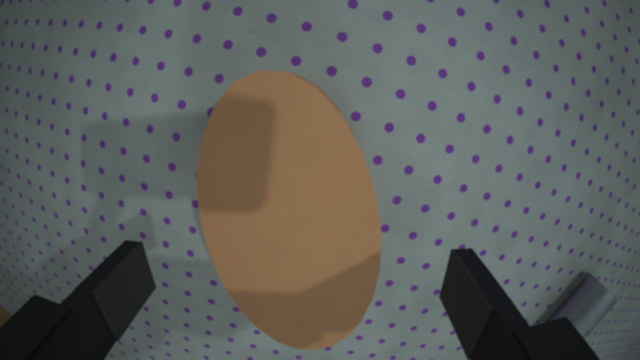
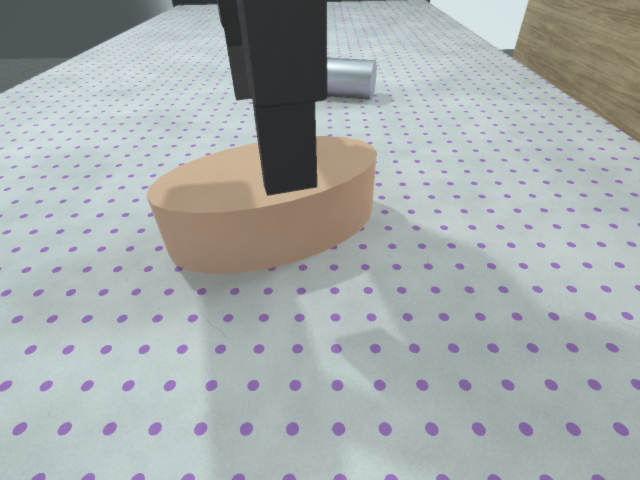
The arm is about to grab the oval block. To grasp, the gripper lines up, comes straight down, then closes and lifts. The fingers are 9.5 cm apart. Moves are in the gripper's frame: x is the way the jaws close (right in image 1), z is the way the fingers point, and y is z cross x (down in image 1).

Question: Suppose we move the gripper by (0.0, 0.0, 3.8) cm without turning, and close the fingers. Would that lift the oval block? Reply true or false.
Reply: true
